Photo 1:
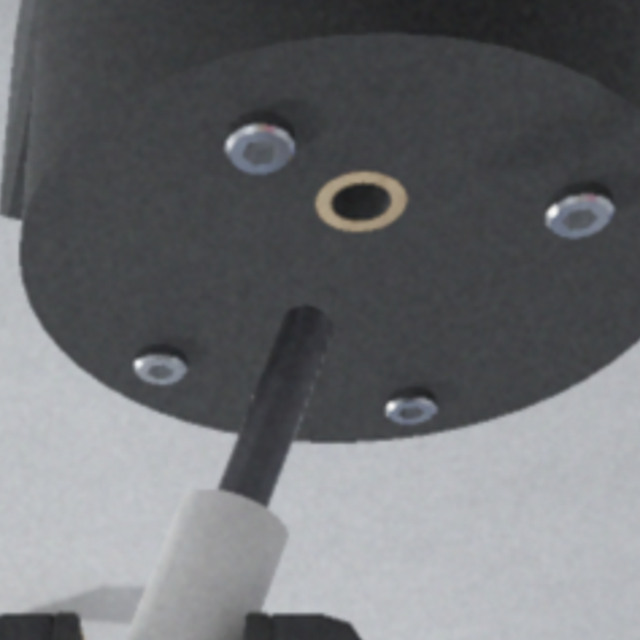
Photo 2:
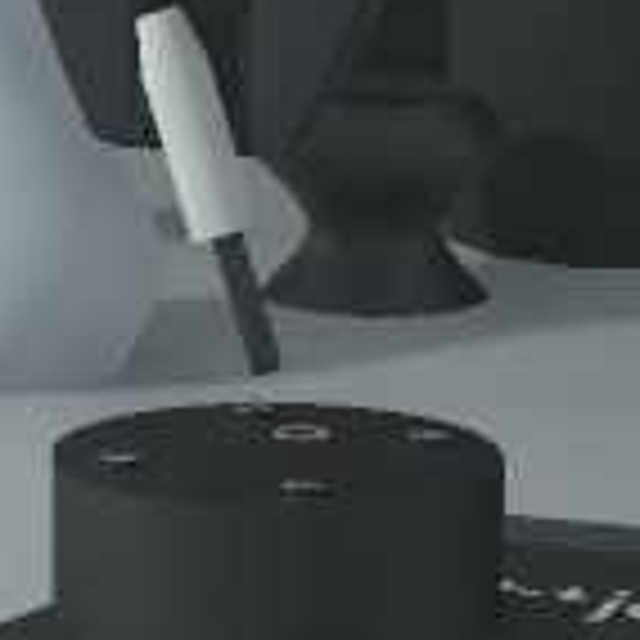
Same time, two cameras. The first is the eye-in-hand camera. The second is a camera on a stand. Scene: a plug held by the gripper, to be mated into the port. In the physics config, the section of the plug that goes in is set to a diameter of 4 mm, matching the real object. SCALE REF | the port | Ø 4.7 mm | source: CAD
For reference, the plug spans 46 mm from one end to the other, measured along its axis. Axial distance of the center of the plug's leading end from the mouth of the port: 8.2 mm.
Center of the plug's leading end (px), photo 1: (311, 317)
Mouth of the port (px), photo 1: (361, 202)
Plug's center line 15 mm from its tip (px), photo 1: (248, 484)
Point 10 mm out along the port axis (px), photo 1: (362, 315)
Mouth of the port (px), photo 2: (301, 433)
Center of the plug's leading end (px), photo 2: (268, 372)
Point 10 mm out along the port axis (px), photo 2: (302, 354)
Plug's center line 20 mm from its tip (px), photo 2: (220, 216)
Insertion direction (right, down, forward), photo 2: [-0.03, 0.94, 0.33]
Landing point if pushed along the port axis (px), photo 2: (267, 436)
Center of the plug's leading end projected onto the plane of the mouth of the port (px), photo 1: (312, 227)
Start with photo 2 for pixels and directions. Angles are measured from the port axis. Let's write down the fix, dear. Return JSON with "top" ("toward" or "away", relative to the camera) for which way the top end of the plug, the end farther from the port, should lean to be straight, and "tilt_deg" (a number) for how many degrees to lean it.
{"top": "toward", "tilt_deg": 5.4}
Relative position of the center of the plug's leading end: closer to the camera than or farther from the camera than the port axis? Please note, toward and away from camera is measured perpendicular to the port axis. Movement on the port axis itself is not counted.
Closer
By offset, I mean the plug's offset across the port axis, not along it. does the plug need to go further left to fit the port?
no
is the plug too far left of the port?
yes
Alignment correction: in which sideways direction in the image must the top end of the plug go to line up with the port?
Right
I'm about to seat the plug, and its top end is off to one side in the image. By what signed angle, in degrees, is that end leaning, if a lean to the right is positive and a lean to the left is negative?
-17.1°
